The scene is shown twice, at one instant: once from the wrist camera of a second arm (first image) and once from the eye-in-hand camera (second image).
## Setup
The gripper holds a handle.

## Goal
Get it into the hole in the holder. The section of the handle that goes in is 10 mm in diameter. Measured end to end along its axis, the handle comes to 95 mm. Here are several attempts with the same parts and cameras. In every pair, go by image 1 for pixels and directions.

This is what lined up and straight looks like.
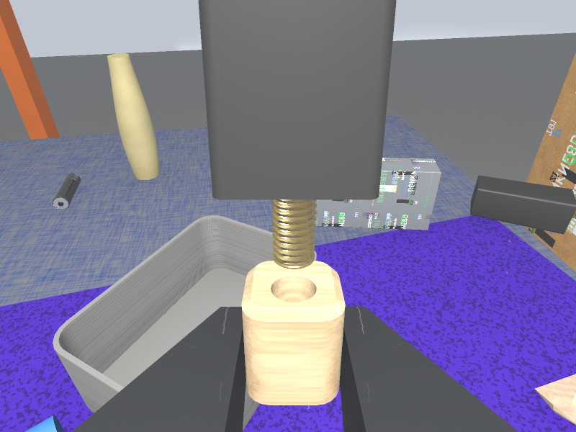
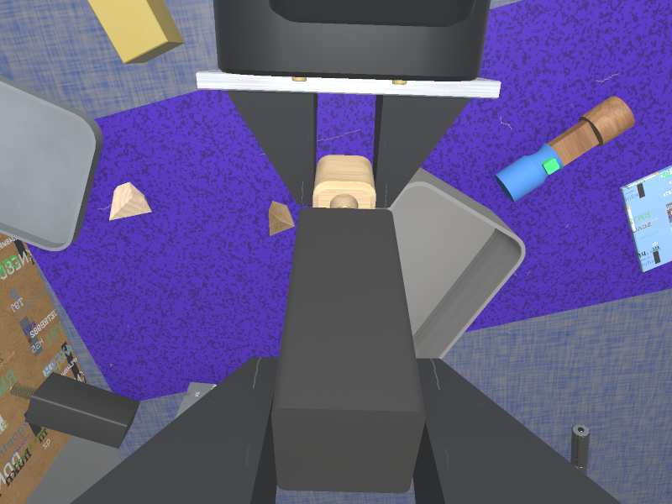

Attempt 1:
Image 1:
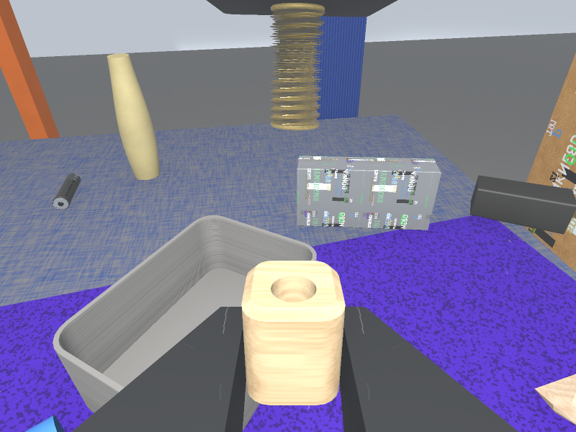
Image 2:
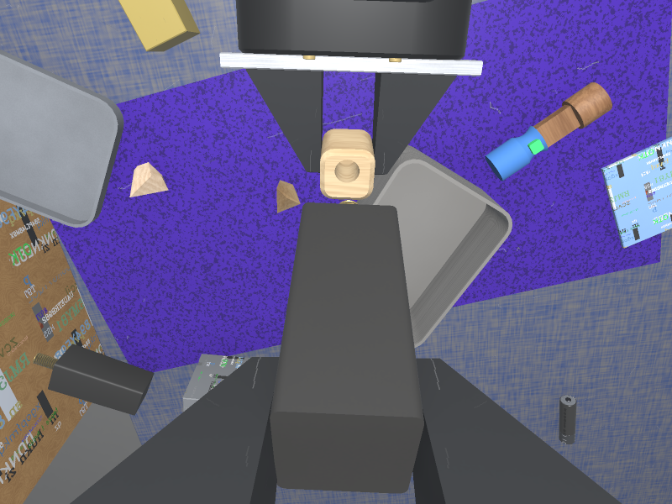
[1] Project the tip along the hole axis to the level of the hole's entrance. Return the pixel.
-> (293, 292)
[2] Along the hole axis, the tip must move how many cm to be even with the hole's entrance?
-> 3.94 cm

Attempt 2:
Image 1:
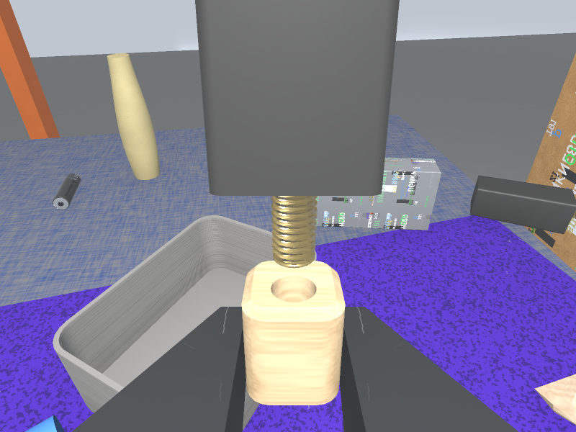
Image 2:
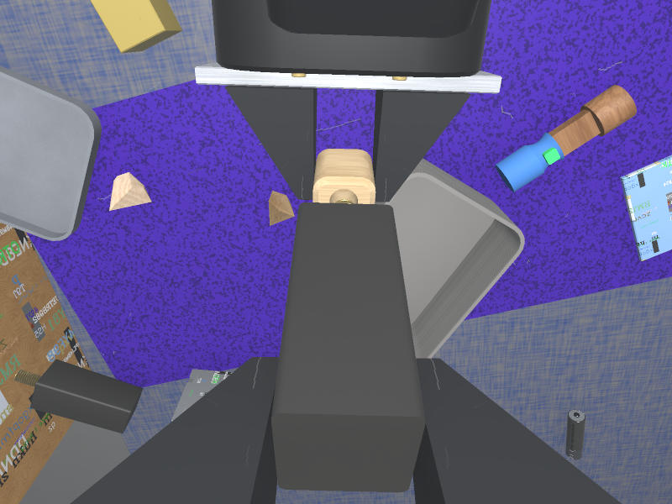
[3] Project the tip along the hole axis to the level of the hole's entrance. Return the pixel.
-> (293, 292)
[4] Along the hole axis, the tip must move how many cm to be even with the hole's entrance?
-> 0.98 cm

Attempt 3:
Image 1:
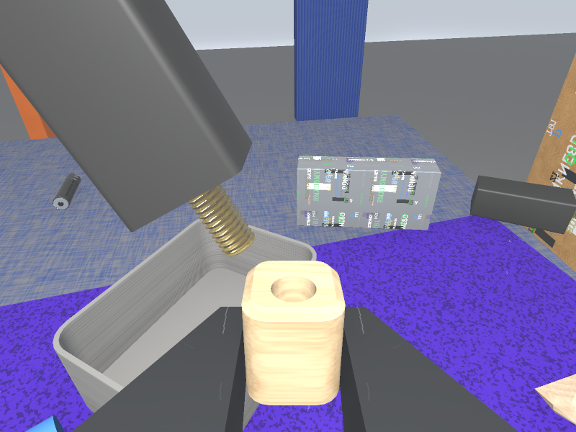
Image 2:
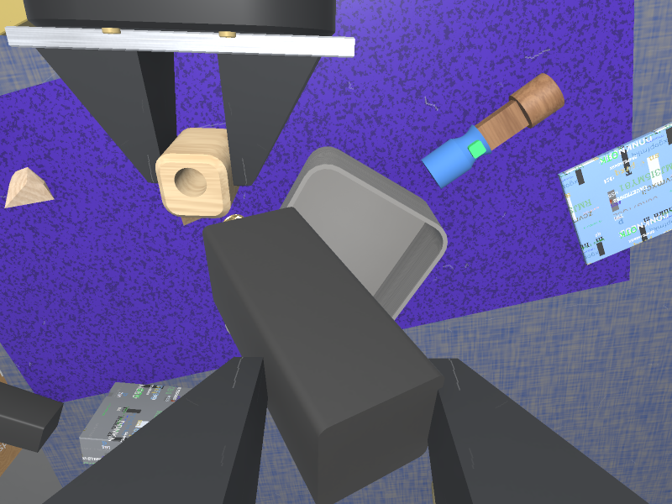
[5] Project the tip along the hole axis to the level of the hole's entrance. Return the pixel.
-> (241, 257)
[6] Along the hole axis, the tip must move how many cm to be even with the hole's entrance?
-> 0.37 cm
